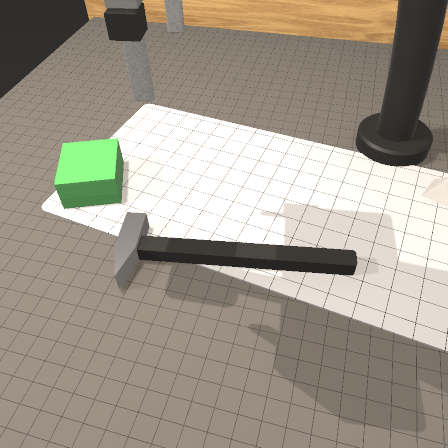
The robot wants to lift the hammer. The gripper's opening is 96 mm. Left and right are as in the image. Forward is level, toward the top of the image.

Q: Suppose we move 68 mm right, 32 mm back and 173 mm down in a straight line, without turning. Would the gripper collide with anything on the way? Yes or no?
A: No
